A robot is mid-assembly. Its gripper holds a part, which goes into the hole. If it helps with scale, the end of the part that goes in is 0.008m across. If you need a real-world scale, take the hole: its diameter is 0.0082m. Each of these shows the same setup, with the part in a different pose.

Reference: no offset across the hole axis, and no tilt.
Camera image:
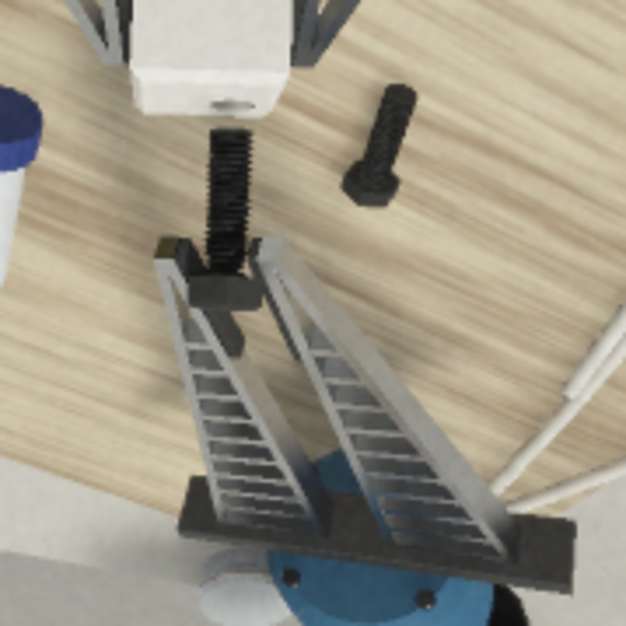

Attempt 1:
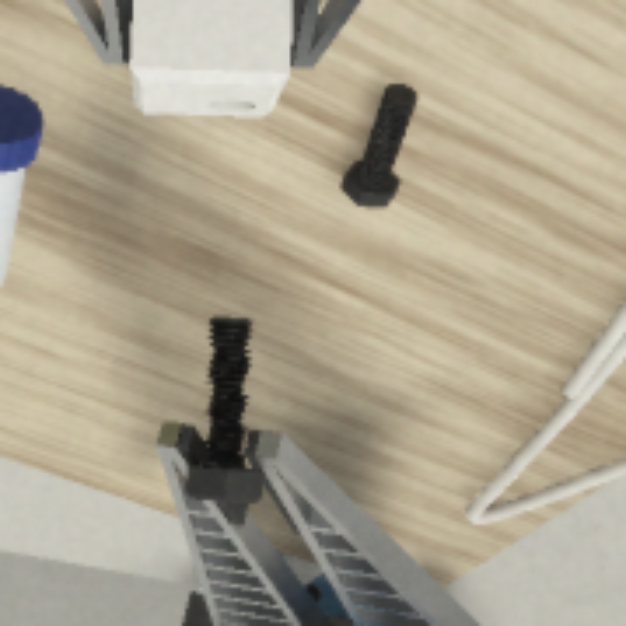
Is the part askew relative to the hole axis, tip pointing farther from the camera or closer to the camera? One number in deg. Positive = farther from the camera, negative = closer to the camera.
+4

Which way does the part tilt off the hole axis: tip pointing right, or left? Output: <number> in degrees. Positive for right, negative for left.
0

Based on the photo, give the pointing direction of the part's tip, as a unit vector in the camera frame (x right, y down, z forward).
[0.06, -0.99, 0.13]

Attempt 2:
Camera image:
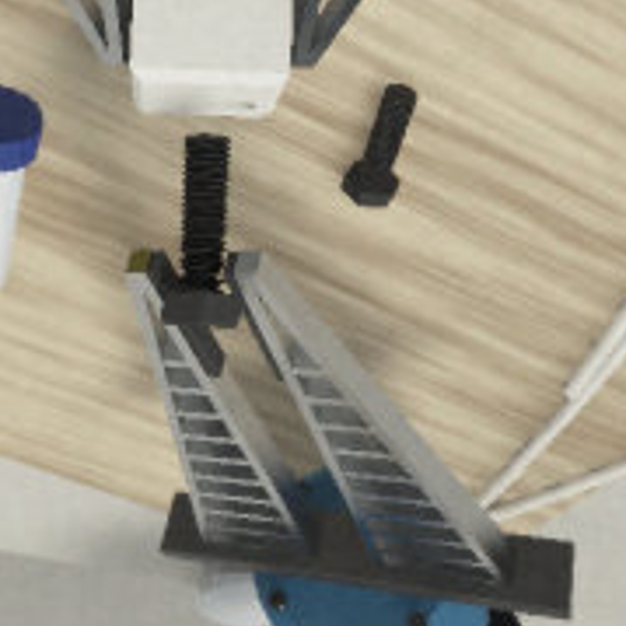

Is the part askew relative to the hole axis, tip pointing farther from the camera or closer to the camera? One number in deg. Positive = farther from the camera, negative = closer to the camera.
0

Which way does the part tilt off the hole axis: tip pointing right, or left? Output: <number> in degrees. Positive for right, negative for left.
0

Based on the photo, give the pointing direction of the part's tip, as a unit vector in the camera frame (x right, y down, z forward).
[0.05, -1.00, 0.06]

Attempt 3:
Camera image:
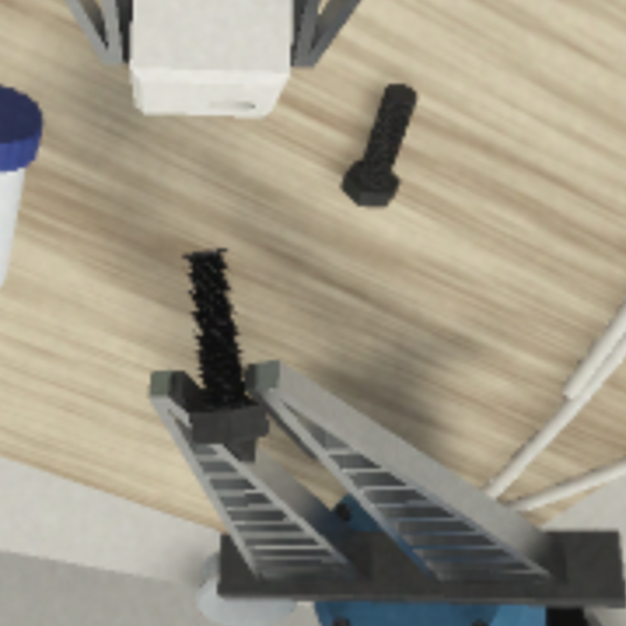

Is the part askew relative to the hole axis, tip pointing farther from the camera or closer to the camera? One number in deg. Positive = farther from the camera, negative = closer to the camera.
-3

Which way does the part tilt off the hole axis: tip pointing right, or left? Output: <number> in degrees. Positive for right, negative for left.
-10

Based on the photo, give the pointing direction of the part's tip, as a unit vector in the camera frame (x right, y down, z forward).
[-0.13, -0.99, 0.02]

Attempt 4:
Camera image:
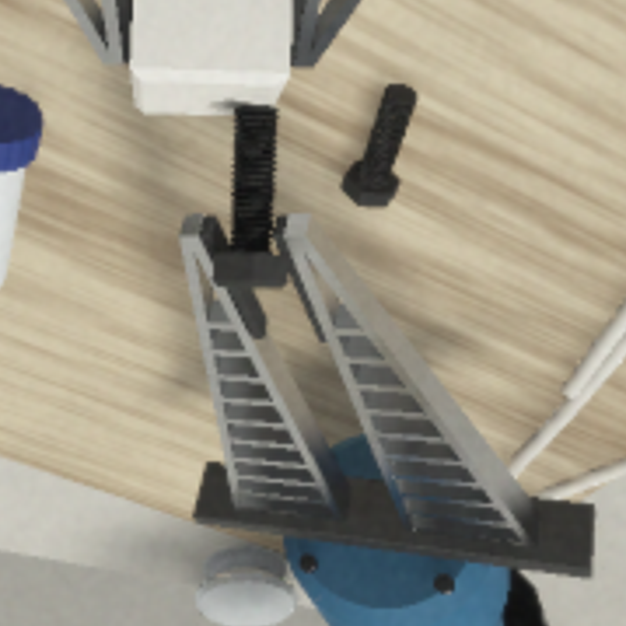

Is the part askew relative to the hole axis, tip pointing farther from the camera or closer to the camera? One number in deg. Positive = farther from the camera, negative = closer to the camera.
0

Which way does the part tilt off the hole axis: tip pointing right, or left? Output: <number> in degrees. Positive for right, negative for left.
0

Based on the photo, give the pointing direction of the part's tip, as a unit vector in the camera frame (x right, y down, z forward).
[0.05, -1.00, 0.06]

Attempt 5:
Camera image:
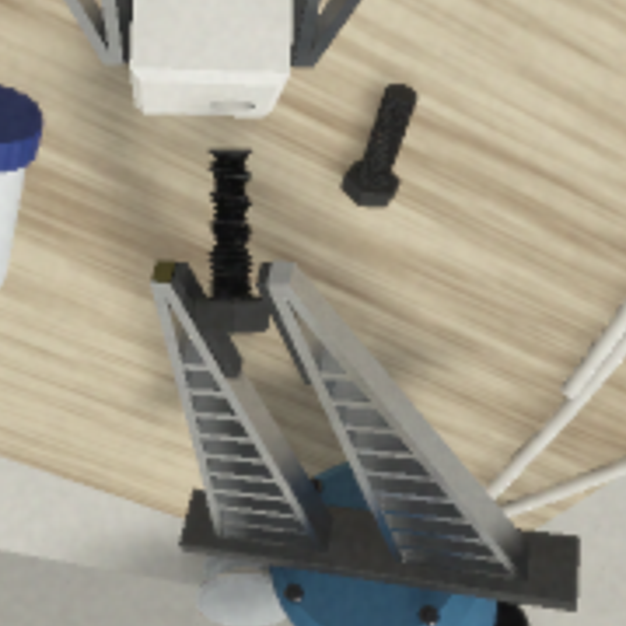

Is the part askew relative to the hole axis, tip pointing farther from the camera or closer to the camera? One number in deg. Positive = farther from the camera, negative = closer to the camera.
-8

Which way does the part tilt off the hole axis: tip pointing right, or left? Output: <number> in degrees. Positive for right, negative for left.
-3

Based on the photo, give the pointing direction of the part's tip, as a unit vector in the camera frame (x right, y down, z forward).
[-0.01, -1.00, -0.07]

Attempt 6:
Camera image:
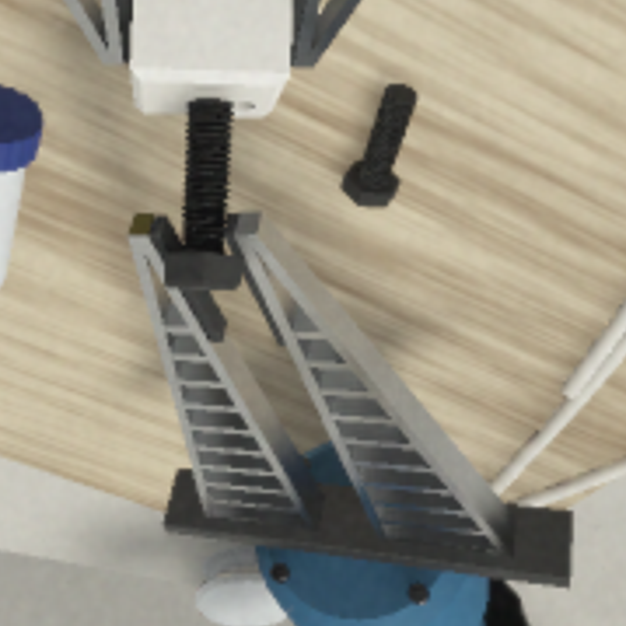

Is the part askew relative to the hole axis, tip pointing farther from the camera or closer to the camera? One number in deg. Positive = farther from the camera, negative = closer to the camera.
0

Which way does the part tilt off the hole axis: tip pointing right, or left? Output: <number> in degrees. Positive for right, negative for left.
0

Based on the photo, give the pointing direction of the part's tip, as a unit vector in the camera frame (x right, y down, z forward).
[0.06, -1.00, 0.05]

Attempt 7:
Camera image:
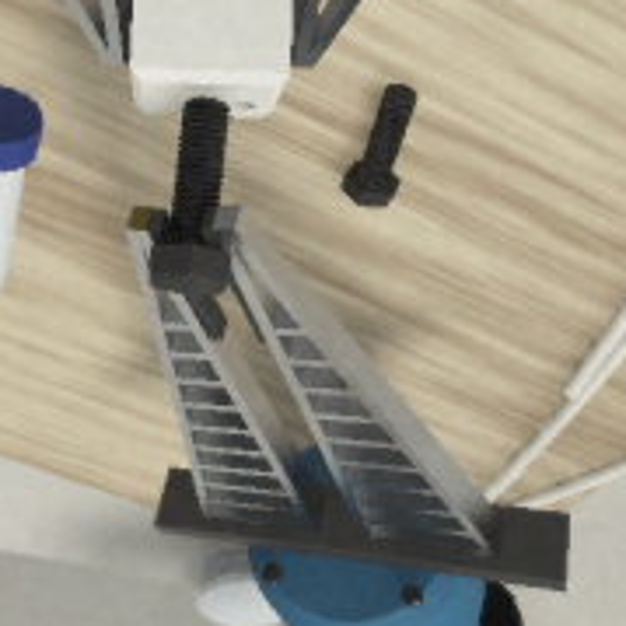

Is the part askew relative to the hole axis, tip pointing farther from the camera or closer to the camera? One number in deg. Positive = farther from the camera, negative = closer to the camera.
+10

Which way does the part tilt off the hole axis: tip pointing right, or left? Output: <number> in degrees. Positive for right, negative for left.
+3

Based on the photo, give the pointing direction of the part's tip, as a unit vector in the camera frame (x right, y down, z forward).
[0.12, -0.97, 0.22]
